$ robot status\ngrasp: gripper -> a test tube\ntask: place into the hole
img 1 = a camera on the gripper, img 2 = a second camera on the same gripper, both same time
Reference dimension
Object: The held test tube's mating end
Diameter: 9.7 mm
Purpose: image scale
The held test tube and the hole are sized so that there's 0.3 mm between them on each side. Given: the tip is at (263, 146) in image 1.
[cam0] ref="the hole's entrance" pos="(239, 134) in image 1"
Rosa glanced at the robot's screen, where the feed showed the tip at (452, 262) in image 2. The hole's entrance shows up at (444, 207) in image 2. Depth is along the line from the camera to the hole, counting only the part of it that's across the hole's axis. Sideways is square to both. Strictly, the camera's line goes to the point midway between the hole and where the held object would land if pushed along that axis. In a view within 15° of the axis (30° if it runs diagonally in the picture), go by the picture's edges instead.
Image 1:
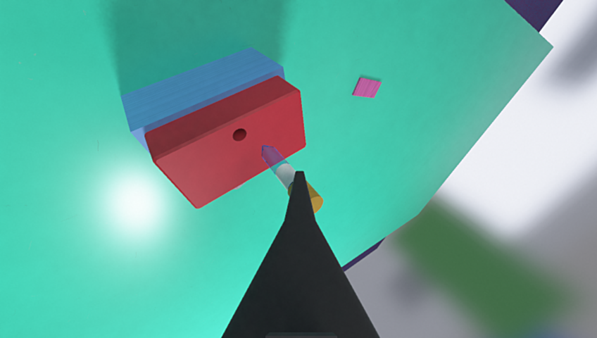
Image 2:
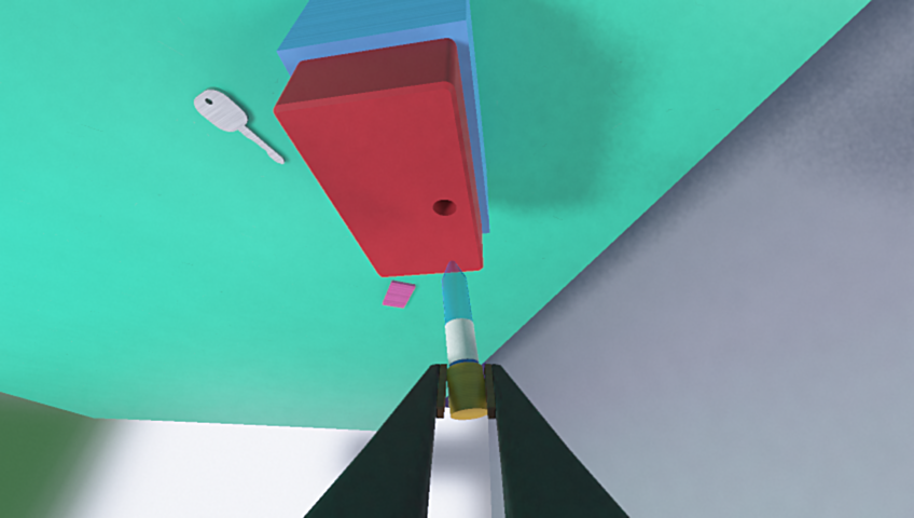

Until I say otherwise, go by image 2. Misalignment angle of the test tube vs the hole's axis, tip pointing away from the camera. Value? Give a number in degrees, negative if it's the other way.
5.1

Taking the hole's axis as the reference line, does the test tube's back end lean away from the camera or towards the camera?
towards

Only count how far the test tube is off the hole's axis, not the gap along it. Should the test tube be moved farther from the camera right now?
No

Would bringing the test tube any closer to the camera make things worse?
No

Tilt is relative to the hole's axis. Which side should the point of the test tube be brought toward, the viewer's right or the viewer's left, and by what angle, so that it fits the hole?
The viewer's right, 6.2°

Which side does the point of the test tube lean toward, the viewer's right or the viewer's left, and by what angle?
The viewer's left, 6.2°
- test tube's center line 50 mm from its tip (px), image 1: (304, 196)
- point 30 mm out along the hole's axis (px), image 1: (260, 159)
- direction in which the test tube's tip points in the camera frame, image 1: [-0.50, -0.53, 0.68]
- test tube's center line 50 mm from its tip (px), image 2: (466, 390)
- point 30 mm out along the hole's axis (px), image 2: (442, 267)
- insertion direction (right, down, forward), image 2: [0.01, -0.82, 0.57]
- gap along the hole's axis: 24 mm
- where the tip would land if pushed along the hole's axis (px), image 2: (453, 217)
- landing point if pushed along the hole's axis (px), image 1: (246, 127)

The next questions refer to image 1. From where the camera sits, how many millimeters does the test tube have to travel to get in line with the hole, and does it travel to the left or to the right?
7 mm, to the left
